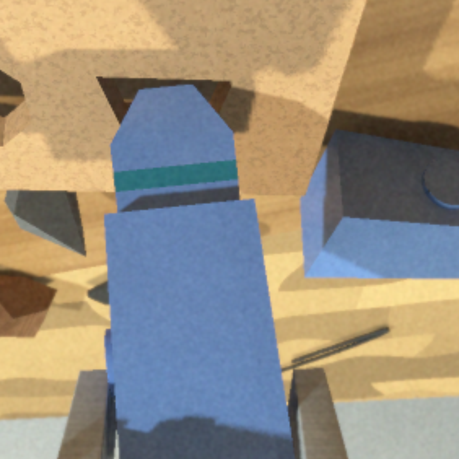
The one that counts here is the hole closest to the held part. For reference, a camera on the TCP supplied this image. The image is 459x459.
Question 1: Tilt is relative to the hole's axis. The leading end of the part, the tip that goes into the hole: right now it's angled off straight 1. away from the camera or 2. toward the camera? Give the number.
2

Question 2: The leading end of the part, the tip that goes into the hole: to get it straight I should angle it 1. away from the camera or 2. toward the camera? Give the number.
1

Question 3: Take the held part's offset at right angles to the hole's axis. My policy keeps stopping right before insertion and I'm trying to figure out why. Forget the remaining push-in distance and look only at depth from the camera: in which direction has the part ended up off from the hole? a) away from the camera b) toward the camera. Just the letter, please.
b

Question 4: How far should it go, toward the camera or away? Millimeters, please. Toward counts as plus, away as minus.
-5.7 mm

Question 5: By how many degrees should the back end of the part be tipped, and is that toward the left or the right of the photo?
7°, toward the left.

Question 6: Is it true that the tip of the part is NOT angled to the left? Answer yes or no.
no

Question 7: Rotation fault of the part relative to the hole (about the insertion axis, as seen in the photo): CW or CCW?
CCW

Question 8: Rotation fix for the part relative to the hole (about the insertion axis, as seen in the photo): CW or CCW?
CW
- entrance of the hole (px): [165, 107]
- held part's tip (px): [166, 92]
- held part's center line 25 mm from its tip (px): [180, 222]
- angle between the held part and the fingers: 42 deg
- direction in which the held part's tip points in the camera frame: [-0.11, -0.99, -0.04]
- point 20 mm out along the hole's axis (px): [164, 192]
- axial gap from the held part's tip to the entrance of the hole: 1.5 mm
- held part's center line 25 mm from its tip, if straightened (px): [164, 204]
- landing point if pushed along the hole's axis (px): [166, 86]
